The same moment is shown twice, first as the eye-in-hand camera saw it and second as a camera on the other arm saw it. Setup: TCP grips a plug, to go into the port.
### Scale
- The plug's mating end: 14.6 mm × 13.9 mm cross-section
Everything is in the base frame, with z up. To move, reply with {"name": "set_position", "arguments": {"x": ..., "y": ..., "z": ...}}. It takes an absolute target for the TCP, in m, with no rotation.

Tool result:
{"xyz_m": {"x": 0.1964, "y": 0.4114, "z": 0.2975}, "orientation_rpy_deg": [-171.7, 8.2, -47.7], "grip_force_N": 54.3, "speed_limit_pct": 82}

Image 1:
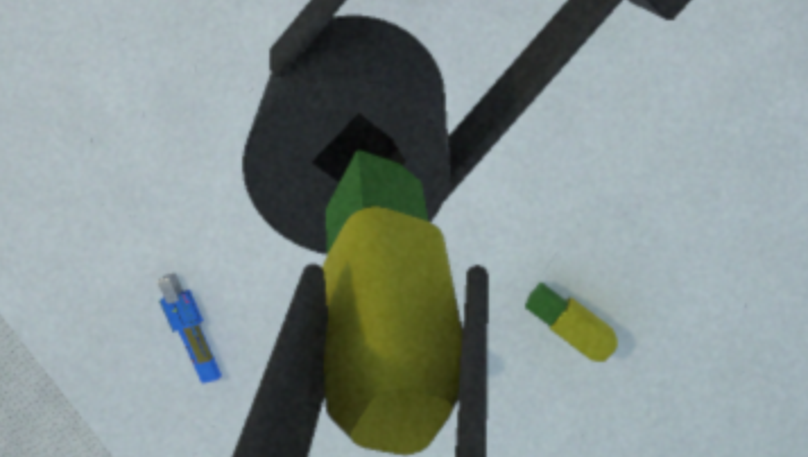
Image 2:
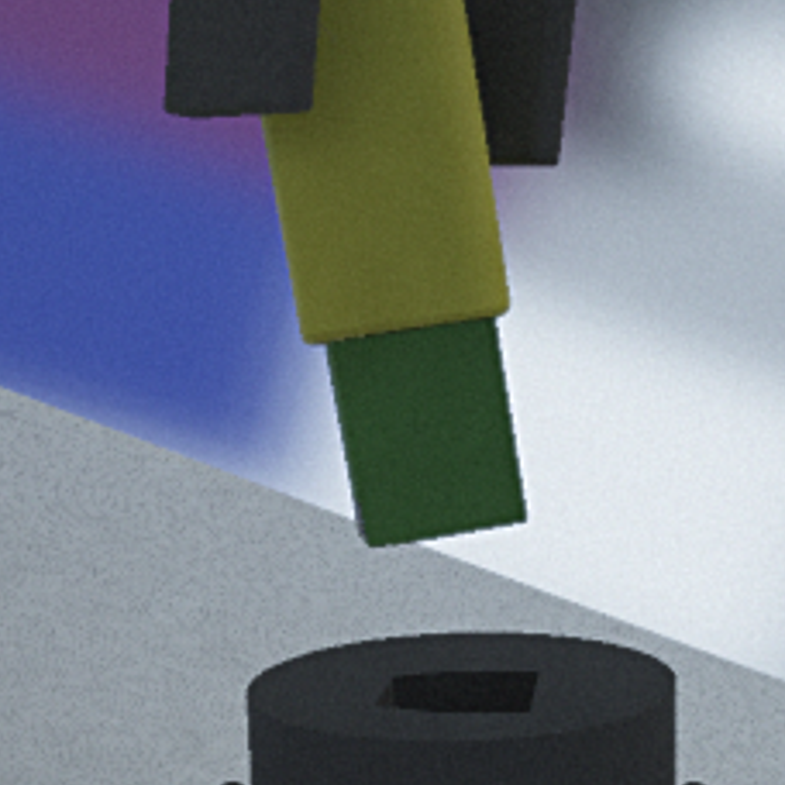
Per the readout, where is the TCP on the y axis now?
0.4114 m
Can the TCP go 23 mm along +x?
{"name": "set_position", "arguments": {"x": 0.2194, "y": 0.4114, "z": 0.2975}}
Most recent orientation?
[-171.7, 8.2, -47.7]
